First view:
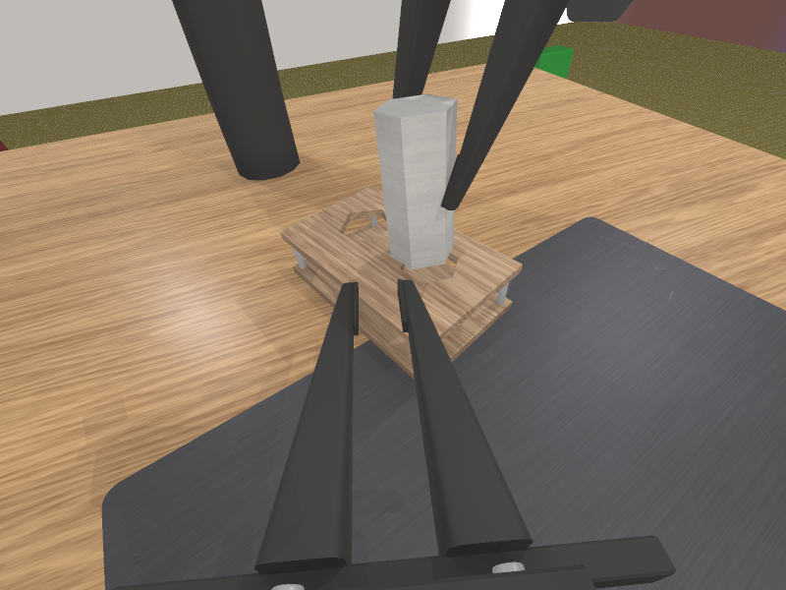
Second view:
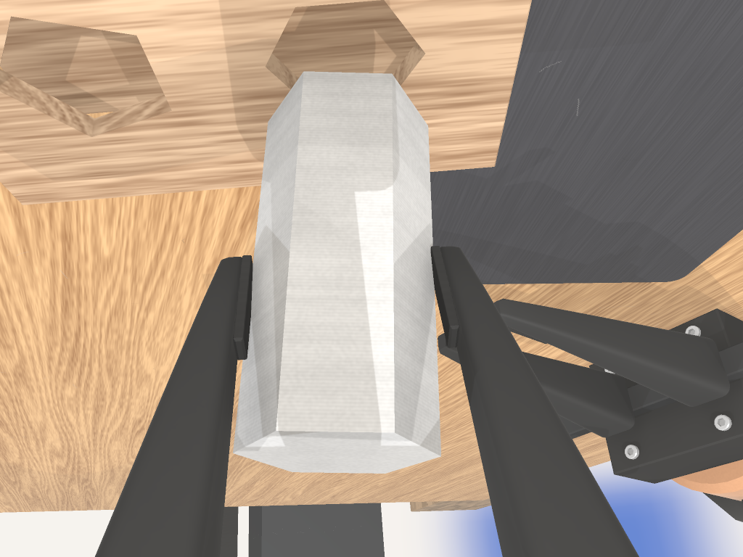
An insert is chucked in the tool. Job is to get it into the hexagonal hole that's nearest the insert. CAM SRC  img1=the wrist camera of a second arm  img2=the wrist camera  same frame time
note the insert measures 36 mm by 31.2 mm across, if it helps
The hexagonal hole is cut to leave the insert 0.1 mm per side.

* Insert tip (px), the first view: (422, 250)
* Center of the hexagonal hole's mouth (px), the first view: (429, 263)
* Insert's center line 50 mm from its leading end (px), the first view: (418, 161)
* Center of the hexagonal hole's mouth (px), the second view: (345, 60)
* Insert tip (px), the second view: (348, 123)
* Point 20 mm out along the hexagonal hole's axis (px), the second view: (350, 130)
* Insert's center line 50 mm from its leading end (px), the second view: (341, 328)
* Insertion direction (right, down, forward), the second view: [-0.07, -0.90, 0.44]
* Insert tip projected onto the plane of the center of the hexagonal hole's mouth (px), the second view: (345, 78)
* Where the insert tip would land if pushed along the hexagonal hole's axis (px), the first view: (422, 267)
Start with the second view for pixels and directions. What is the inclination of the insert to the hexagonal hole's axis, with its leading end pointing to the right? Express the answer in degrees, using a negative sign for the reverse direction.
5
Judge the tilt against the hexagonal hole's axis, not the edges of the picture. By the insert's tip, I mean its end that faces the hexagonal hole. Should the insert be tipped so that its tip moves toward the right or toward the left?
Its tip should move toward the left.
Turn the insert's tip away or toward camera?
toward
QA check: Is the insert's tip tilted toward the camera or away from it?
The tip is tilted 2° away from the camera.
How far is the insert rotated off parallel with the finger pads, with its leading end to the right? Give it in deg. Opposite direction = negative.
5
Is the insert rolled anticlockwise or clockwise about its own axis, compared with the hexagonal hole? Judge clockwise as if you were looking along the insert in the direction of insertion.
Clockwise
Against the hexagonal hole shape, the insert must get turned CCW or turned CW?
CCW
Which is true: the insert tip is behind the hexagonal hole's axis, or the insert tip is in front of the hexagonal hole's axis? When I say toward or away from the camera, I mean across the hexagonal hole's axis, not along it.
Behind
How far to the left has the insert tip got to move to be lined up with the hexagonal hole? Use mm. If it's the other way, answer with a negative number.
-0.3
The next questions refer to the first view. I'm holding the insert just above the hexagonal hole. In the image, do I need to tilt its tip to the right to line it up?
No
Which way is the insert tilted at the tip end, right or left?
Right
